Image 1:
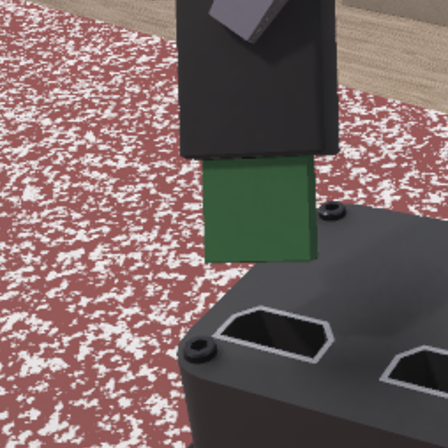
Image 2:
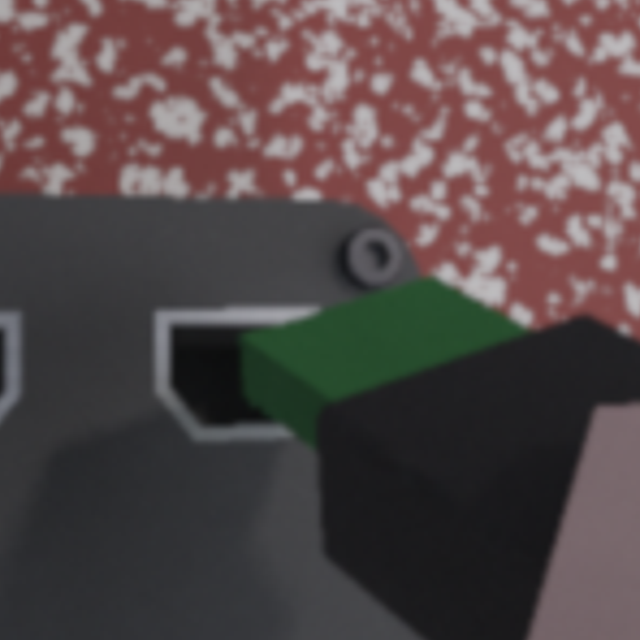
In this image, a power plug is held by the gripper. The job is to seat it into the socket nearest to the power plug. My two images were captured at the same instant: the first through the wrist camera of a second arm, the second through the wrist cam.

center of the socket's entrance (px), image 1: (278, 331)
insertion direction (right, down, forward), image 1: [0.06, 0.88, 0.47]
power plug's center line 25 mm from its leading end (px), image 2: (524, 470)
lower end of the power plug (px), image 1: (264, 260)
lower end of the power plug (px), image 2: (341, 350)
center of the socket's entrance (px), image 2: (272, 373)
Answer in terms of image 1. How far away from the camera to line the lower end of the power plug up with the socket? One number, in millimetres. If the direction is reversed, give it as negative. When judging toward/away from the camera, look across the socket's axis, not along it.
-0.5
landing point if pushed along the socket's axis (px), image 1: (273, 330)
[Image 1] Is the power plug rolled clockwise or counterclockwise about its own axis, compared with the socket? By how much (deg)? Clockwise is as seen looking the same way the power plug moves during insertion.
counterclockwise, 15 degrees
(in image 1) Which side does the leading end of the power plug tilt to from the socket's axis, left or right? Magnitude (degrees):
left, 6 degrees
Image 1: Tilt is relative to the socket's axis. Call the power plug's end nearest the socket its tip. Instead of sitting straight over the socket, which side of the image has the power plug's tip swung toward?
Left
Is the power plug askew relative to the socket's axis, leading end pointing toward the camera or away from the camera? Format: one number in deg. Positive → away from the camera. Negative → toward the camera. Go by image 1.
-29
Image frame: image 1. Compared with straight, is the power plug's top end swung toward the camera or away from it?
The top end is swung away from the camera.
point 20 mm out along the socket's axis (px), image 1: (265, 232)
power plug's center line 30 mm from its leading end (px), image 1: (258, 79)
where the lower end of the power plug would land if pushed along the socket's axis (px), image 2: (282, 372)
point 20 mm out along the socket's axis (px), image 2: (357, 341)
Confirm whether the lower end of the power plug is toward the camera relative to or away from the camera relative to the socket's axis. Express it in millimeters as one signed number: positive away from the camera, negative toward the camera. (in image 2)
+0.9
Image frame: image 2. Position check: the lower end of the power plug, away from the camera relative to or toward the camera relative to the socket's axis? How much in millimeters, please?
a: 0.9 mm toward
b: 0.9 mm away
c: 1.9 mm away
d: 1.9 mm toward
b
